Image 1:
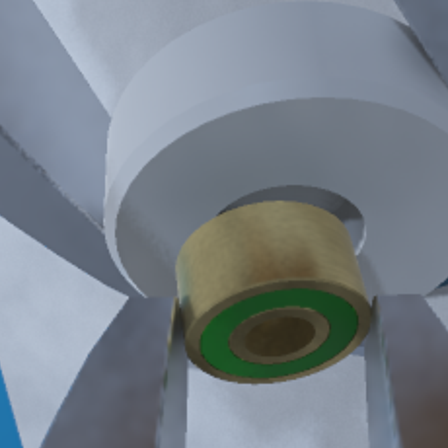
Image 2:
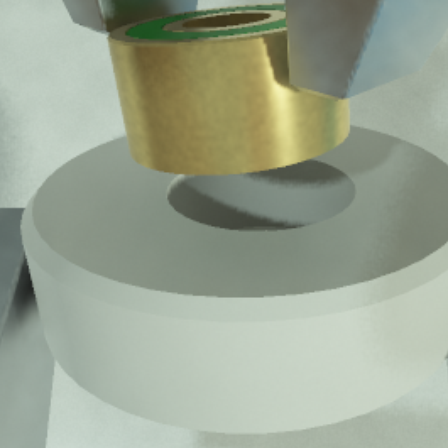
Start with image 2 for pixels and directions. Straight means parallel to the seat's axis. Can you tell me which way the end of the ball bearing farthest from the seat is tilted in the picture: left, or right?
Left

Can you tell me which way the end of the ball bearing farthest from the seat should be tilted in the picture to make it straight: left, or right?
Right

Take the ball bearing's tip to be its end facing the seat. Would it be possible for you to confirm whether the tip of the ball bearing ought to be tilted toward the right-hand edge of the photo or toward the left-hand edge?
It ought to be tilted toward the left-hand edge.

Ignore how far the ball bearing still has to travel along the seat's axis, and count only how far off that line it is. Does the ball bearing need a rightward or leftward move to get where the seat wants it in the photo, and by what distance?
Rightward, 2.8 mm

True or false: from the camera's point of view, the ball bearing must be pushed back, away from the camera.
True

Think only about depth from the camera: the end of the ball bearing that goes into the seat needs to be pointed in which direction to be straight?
Away from the camera

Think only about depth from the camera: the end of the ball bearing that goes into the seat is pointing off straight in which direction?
Toward the camera

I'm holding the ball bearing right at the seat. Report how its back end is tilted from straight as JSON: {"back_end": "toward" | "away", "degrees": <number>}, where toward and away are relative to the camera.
{"back_end": "away", "degrees": 2}
